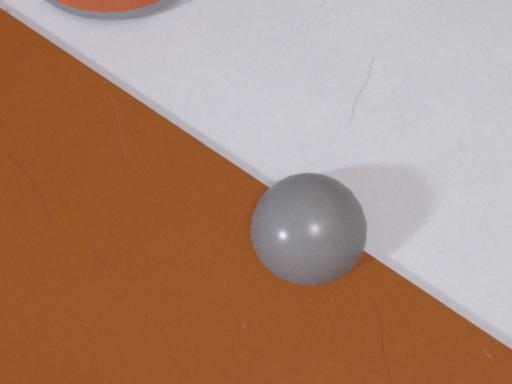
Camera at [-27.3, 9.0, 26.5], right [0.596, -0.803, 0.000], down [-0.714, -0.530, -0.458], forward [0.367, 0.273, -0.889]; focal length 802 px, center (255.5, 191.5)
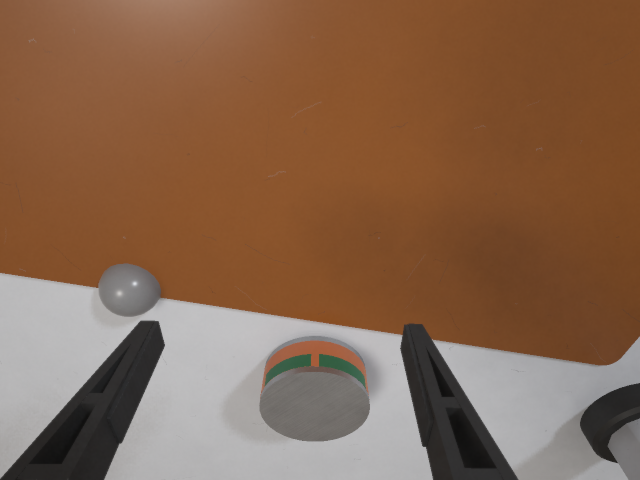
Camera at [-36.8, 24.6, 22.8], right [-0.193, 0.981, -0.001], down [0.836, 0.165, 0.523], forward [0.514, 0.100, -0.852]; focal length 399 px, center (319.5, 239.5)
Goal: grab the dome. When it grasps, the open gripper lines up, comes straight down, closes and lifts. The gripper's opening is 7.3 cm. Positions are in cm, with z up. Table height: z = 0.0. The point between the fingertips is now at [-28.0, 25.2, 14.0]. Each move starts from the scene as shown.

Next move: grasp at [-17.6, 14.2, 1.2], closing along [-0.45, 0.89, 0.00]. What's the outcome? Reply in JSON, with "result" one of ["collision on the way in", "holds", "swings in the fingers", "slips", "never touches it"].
{"result": "slips"}

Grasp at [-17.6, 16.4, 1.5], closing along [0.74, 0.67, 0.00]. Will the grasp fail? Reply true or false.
true

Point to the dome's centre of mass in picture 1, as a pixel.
[309, 221]

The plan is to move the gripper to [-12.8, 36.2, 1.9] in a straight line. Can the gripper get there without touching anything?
No

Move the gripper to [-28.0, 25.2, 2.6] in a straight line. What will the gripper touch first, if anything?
Nothing
